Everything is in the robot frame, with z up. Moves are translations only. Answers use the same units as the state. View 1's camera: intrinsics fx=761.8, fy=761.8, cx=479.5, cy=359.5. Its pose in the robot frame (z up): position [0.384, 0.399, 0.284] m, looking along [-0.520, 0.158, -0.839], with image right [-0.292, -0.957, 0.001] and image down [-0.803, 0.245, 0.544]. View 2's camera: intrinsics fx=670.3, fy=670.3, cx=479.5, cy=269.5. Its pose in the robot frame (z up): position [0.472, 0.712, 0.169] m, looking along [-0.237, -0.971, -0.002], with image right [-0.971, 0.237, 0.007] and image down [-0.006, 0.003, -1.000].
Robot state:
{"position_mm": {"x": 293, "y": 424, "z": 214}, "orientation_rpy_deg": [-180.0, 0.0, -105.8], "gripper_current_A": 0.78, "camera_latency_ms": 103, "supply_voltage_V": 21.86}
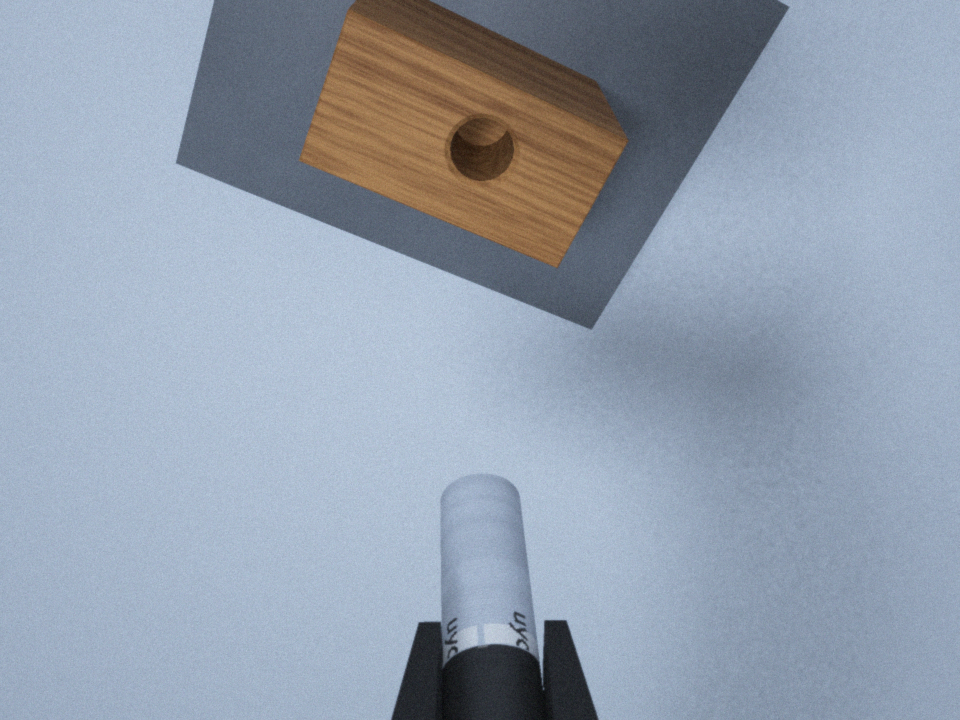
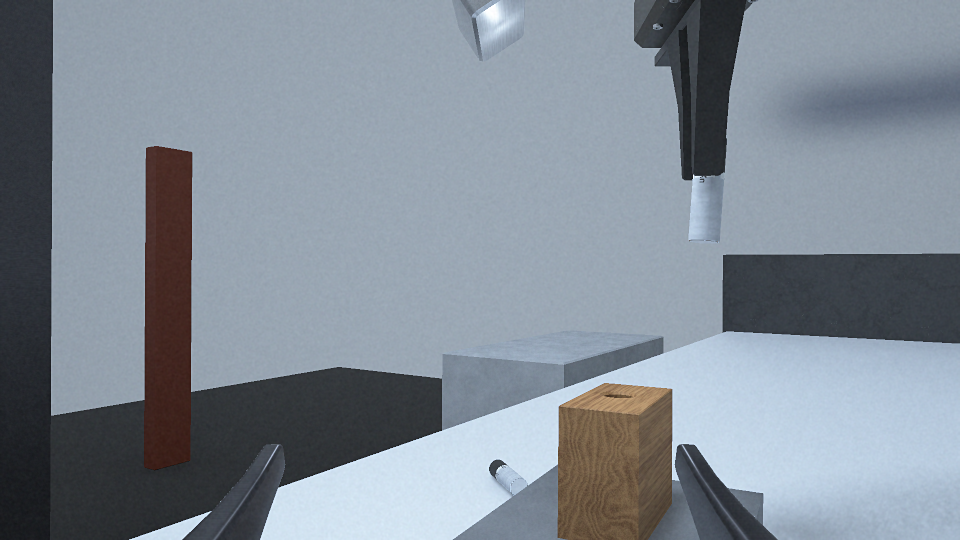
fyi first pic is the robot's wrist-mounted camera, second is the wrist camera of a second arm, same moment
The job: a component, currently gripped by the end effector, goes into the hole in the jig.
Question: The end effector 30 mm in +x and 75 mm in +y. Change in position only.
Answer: {"x": 30, "y": 75, "z": 0}
